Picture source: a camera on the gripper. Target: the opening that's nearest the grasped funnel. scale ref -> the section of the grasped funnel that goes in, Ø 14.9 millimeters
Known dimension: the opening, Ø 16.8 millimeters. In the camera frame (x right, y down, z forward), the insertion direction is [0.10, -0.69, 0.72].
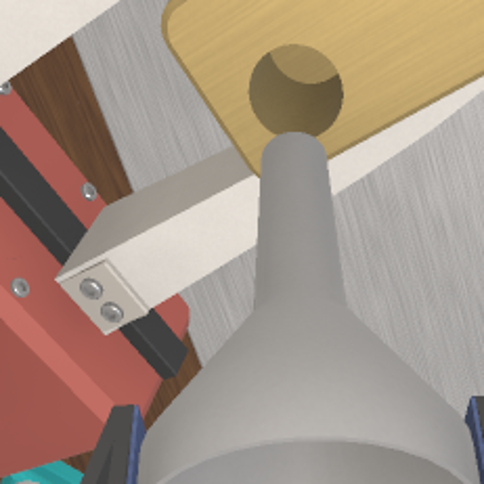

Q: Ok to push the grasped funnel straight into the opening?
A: Not yet. Tilt the grasped funnel's rear end 10° to the left and 11° nearer to the camera, pivoting on its tip. Shift the grasped funnel 2.4 mm to the left and 10.1 mm nearer to the camera. Then guide it straight in.
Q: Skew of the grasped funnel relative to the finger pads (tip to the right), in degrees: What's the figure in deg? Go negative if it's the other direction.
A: 0
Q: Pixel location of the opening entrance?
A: (295, 94)
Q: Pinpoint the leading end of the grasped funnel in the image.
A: (294, 160)
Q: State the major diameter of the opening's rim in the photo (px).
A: 97
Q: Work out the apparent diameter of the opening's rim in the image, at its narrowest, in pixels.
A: 93
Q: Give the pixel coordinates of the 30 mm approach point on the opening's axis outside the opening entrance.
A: (275, 171)
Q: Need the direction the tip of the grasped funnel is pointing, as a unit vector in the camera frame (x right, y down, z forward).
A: [-0.03, -0.83, 0.55]
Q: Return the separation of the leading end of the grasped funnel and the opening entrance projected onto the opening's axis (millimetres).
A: 3.7
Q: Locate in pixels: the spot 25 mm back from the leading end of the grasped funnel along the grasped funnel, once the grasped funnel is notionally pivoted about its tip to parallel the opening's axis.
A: (278, 229)
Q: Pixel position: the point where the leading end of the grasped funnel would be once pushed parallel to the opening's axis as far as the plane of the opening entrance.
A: (296, 151)
